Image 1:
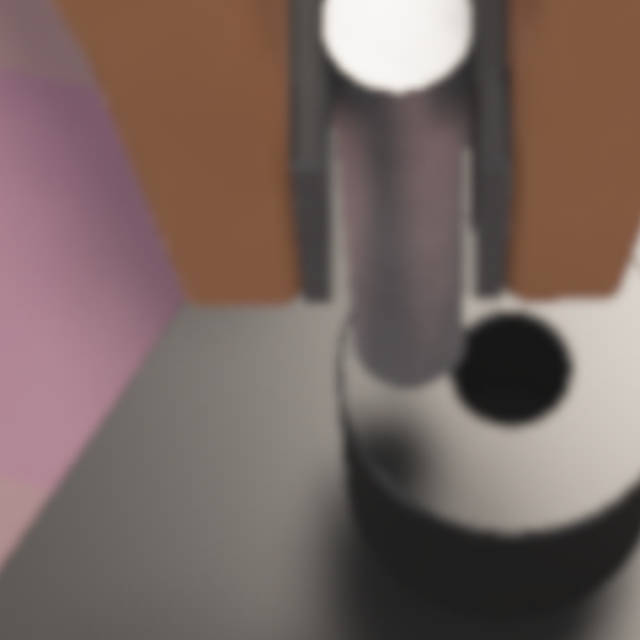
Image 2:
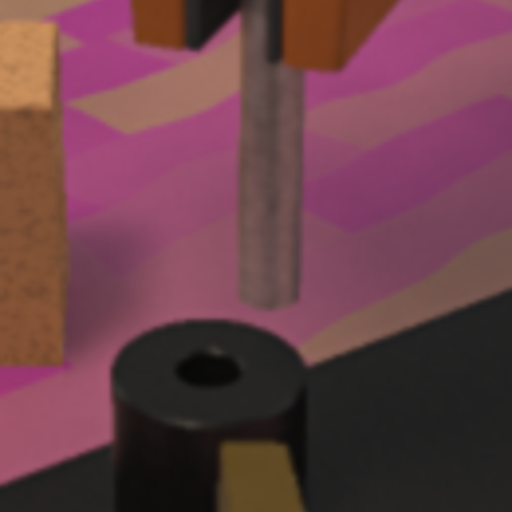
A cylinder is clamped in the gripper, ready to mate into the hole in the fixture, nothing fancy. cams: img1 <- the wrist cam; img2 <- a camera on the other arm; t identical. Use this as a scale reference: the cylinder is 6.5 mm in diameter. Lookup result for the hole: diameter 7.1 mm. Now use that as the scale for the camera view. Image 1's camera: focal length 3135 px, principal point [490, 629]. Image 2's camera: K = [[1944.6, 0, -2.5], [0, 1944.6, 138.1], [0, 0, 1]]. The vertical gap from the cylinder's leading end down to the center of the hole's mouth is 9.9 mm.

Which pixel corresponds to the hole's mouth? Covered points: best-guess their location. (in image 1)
[511, 368]
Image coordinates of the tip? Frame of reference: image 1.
[408, 336]
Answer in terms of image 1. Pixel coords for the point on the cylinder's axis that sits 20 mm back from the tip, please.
[403, 198]
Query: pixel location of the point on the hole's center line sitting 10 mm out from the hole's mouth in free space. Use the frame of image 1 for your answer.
[516, 309]
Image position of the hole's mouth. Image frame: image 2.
[208, 368]
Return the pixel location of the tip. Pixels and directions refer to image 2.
[268, 294]
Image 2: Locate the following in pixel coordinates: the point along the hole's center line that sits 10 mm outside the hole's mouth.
[208, 288]
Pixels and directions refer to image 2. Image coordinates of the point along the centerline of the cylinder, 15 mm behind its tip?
[270, 167]
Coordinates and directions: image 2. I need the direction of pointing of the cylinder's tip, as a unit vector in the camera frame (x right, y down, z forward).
[0.05, 0.89, 0.45]
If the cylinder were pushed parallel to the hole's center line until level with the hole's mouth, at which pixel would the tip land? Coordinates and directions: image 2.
[268, 373]
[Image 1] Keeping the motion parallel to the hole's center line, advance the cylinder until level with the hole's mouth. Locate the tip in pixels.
[408, 393]
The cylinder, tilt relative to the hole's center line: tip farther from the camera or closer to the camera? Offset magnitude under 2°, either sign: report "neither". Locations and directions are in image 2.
neither
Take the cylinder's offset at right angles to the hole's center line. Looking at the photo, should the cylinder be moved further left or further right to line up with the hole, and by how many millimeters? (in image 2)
Further left, 6 mm
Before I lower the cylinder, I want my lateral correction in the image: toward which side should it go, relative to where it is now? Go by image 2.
The left.
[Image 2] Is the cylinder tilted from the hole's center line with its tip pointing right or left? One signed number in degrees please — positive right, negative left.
-0.4
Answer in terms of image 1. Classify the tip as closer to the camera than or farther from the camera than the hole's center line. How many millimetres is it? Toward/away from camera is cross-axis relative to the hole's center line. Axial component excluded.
2 mm closer
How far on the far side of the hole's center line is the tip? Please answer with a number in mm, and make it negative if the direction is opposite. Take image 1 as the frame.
-2
